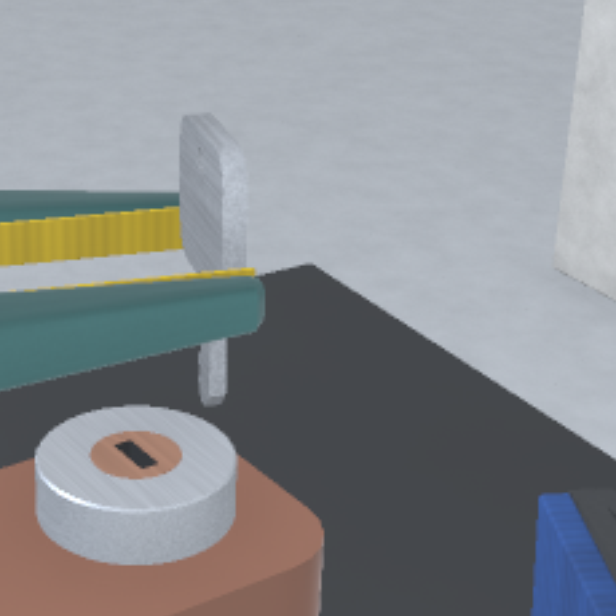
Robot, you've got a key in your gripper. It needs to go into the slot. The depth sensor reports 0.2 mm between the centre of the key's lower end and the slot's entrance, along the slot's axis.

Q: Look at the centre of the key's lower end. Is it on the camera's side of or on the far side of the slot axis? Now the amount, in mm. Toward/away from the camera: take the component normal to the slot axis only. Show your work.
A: Leading end at (210, 402), slot at (136, 454)
Gap along the axis ≈ 0.2 mm
Pushed straight in, it lands at (210, 403)
Its miss has a component of 52.4 px away from the camera
Scale that way ≈ 3.33 px/mm
Offset = 52.4 / 3.33 = 15.7 mm
=> 15.7 mm to the far side
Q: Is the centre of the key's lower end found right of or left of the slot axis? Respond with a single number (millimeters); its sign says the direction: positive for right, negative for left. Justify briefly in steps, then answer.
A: Leading end at (210, 402), slot at (136, 454)
Gap along the axis ≈ 0.2 mm
Pushed straight in, it lands at (210, 403)
Its miss has a component of 73.8 px right
Scale that way ≈ 6.58 px/mm
Offset = 73.8 / 6.58 = 11.2 mm
=> 11.2
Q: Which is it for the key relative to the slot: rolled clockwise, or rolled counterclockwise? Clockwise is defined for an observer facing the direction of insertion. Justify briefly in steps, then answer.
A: Across its leading end, its midline runs from (202, 403) to (218, 401)
Matched to the slot, that would run from (203, 404) to (217, 399)
So it's rolled about 19° clockwise
=> clockwise
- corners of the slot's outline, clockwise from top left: (113, 445), (130, 439), (159, 463), (141, 469)
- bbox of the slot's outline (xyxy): [113, 439, 159, 469]
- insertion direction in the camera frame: [0.00, 0.91, 0.42]
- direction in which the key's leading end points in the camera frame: [0.01, 0.92, 0.40]
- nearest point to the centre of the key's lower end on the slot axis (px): (136, 453)
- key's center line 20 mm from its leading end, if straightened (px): (213, 286)
